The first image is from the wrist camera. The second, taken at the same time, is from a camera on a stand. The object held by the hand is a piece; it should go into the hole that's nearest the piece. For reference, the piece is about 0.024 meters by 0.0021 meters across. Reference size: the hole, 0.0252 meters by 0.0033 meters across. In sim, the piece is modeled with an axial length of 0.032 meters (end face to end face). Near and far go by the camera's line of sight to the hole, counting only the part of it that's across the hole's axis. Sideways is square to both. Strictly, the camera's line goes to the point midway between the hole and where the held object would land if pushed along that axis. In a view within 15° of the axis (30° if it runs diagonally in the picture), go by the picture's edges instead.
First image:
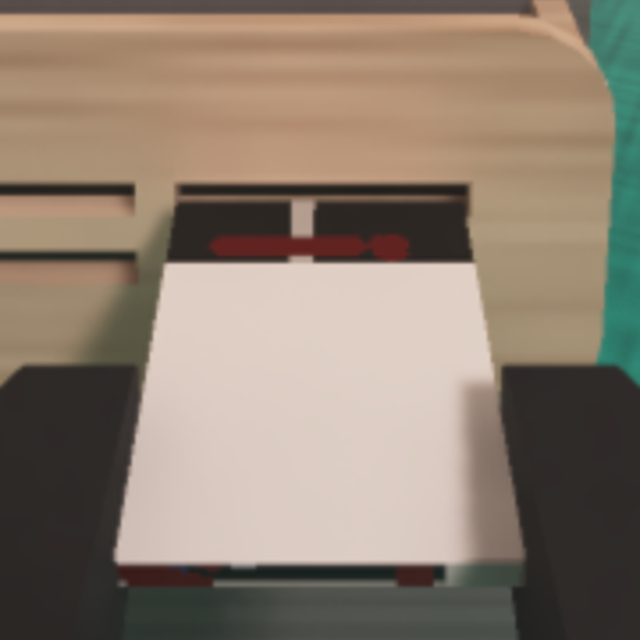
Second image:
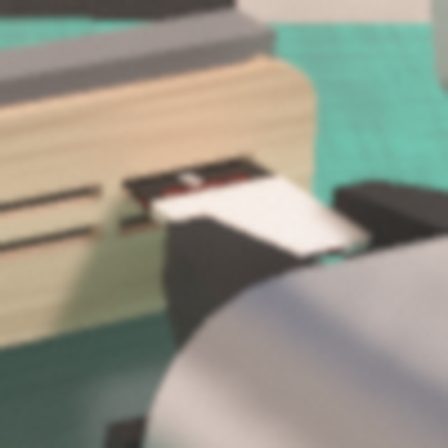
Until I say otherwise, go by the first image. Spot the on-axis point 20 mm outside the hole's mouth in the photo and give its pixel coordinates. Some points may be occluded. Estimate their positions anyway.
(323, 381)
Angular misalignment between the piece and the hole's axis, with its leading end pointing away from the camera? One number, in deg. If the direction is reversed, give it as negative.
-2
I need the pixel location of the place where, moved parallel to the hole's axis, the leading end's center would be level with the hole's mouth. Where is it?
(320, 201)
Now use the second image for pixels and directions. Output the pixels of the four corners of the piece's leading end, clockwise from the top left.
(127, 185), (254, 160), (253, 172), (126, 197)
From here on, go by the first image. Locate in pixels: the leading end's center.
(320, 210)
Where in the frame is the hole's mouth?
(323, 200)
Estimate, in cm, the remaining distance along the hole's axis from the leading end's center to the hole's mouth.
0.1 cm
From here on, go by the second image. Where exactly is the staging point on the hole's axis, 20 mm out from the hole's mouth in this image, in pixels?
(257, 218)
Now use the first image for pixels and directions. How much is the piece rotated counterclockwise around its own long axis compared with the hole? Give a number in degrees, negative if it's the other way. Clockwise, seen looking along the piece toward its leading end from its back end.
0
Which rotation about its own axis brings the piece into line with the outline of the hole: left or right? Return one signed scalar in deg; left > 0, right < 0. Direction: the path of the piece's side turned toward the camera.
0
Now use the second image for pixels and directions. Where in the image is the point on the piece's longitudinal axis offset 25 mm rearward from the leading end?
(279, 239)
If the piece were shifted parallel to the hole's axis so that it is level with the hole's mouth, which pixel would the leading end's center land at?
(186, 175)
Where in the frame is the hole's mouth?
(187, 175)
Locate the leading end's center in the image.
(190, 178)
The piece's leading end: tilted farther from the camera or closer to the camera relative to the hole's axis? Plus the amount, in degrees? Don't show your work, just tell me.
closer, 1 degree
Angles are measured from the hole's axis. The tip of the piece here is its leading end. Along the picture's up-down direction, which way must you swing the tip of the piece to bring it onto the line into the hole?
Downward
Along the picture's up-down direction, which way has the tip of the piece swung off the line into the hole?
Upward
